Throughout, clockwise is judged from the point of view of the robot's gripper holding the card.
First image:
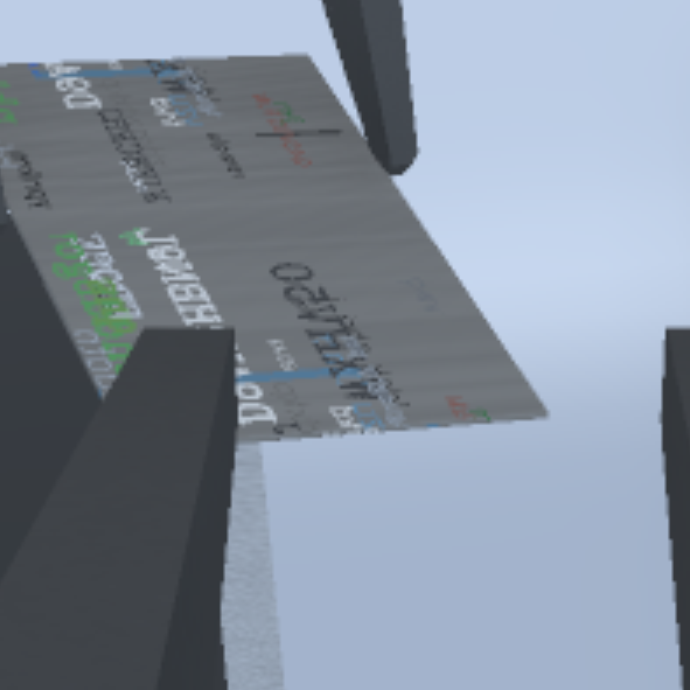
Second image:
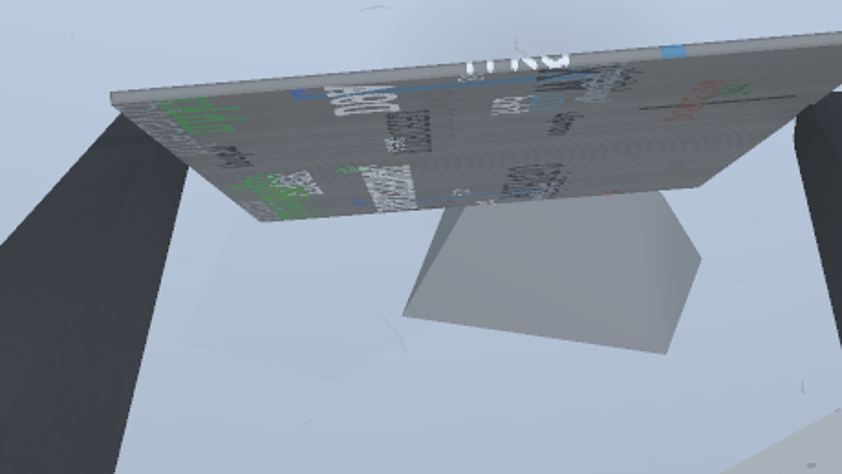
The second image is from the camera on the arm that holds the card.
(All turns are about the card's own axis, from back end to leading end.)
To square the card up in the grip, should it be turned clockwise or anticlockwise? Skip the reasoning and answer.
clockwise
